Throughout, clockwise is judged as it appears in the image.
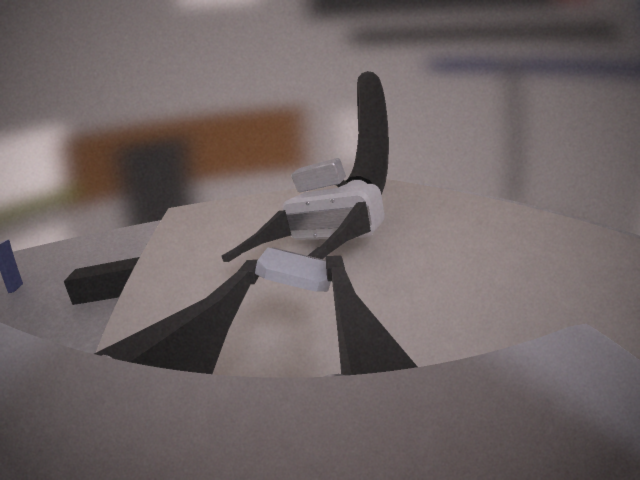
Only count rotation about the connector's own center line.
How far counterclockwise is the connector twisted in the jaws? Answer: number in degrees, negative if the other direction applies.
-17.3
